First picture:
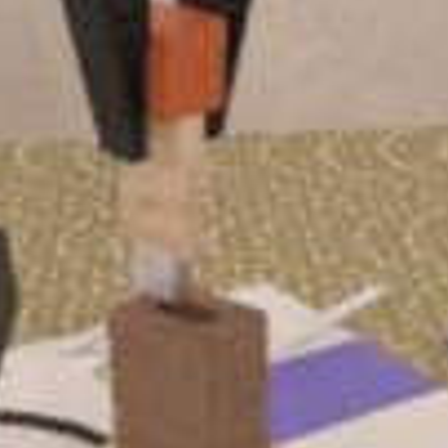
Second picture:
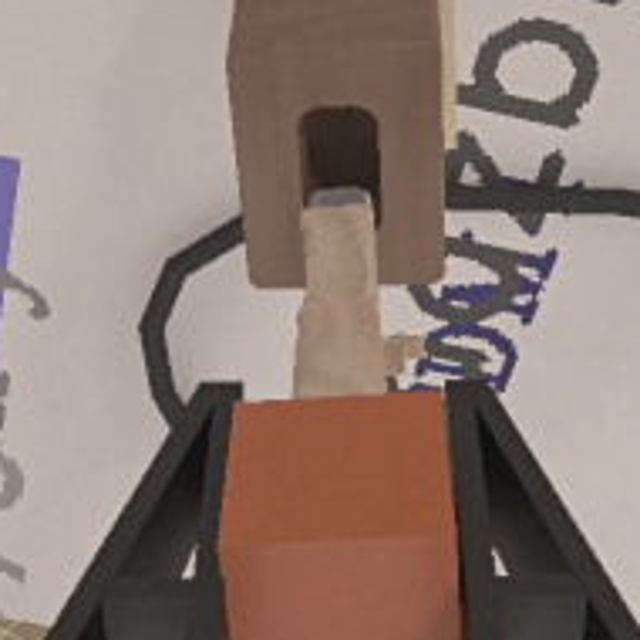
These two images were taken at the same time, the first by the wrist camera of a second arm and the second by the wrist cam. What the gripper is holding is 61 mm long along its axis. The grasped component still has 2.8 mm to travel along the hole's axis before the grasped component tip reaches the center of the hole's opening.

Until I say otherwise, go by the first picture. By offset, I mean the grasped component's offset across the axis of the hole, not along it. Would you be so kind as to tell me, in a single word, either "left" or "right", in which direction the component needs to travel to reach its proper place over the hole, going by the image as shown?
right
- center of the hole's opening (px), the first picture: (186, 310)
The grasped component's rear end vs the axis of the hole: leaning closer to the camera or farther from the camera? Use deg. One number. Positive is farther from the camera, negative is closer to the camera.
-4
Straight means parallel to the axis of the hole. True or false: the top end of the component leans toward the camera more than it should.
True
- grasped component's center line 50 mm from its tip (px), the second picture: (345, 543)
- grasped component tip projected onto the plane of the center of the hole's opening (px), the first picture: (163, 302)
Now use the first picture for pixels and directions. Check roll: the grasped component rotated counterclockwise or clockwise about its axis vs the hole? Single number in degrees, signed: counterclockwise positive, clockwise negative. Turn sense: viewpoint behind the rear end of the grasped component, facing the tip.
1
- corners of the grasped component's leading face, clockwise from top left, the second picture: (309, 190), (368, 186), (375, 297), (319, 300)
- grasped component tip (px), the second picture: (343, 244)
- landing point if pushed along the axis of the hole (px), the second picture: (344, 230)
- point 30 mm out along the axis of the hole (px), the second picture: (335, 345)
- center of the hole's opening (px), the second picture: (340, 174)
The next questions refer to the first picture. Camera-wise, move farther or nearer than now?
Nearer
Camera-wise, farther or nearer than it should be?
Farther
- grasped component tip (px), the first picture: (162, 290)
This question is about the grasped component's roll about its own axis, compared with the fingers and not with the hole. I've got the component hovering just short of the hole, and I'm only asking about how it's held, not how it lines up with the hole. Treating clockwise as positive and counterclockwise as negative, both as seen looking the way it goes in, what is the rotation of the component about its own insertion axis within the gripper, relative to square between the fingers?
-4°
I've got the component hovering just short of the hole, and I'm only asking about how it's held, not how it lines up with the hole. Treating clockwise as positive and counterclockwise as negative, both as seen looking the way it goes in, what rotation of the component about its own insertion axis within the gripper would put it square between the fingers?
4°
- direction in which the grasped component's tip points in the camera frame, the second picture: [-0.01, -0.56, 0.83]
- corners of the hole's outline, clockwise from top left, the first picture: (146, 307), (174, 295), (226, 313), (199, 326)
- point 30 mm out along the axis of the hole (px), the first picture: (180, 178)
